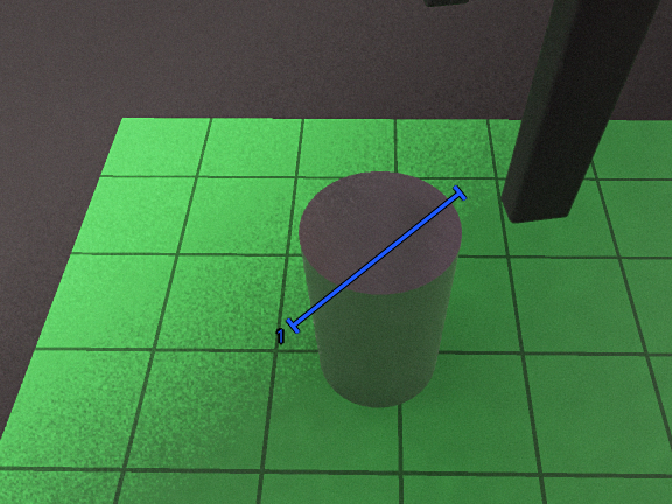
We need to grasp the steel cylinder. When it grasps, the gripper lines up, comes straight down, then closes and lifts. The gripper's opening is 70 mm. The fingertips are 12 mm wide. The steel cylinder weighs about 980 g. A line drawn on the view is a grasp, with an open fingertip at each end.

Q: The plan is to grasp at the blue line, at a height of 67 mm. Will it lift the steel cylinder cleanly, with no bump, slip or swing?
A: Yes.
